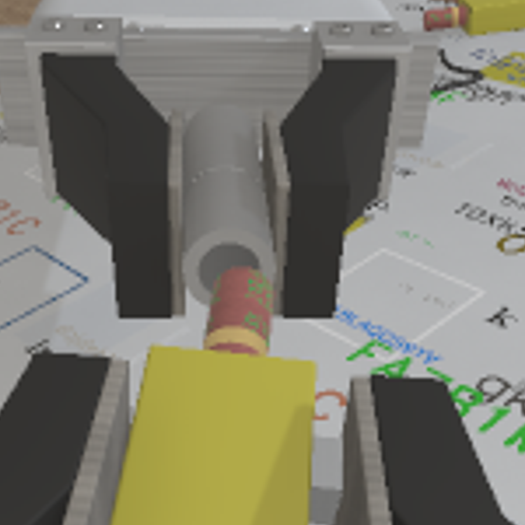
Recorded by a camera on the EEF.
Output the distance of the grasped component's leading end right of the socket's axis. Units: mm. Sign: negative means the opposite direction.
+2

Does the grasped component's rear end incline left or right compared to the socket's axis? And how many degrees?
Left, 8°

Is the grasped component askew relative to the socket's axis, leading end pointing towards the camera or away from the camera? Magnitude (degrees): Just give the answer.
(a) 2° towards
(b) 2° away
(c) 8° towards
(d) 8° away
c

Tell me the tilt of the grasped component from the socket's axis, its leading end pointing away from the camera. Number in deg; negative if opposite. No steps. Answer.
-8

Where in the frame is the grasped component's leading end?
x=243, y=290

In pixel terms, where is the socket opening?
x=229, y=271

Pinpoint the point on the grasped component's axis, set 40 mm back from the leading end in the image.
x=212, y=522

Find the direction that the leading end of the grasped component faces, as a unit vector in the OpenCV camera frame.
[0.09, -0.79, 0.61]

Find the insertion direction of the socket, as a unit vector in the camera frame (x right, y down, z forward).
[-0.04, -0.69, 0.72]

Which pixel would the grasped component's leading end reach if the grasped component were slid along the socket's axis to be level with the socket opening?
x=241, y=270

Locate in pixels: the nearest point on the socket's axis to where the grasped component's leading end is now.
x=230, y=291
